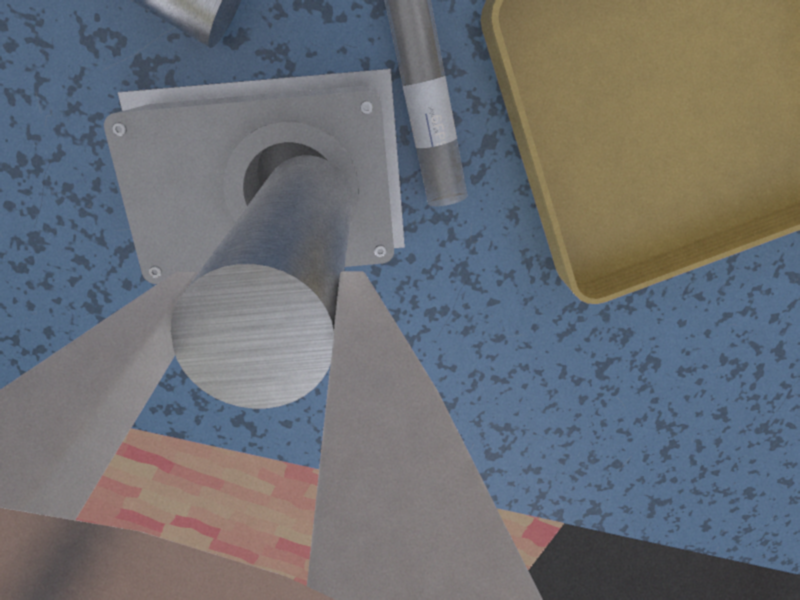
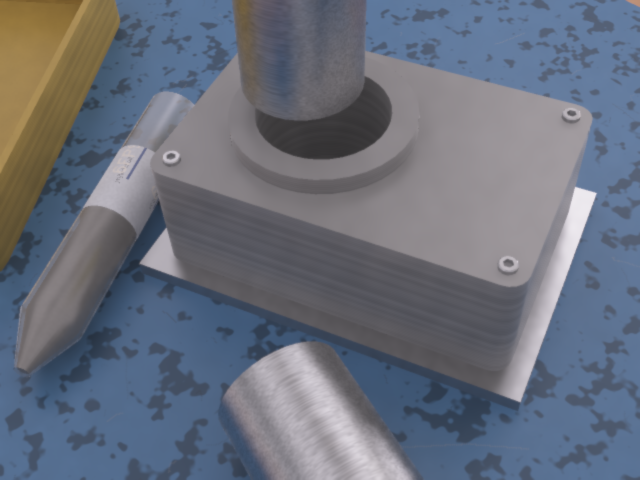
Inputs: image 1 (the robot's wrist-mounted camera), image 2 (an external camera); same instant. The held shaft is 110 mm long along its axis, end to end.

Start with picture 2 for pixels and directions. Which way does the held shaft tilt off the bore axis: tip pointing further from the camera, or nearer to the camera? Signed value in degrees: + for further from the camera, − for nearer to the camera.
0
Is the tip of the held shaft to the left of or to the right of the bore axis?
Left
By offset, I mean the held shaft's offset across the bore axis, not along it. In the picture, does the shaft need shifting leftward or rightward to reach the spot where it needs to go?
It needs shifting rightward.
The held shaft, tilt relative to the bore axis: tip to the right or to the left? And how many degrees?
Left, 1°
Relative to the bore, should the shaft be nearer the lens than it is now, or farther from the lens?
Nearer
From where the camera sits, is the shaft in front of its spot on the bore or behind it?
behind
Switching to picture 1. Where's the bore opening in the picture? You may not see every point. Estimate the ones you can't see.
x=291, y=191
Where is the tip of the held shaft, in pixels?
x=308, y=199
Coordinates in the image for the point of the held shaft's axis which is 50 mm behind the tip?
x=291, y=243
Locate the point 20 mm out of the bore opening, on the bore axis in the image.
x=285, y=204
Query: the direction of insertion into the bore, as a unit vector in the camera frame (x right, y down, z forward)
[-0.05, -0.39, 0.92]
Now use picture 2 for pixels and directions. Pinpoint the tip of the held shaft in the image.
x=302, y=79
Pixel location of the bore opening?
x=323, y=111
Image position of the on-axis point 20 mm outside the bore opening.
x=320, y=48
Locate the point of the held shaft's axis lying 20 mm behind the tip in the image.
x=299, y=13
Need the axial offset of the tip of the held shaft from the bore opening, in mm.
6.8 mm
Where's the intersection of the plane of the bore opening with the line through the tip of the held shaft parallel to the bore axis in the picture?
x=304, y=99
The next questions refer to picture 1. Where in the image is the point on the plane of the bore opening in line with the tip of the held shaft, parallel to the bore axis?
x=310, y=195
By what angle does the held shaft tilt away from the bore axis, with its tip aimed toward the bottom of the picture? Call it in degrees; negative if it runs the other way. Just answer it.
-1
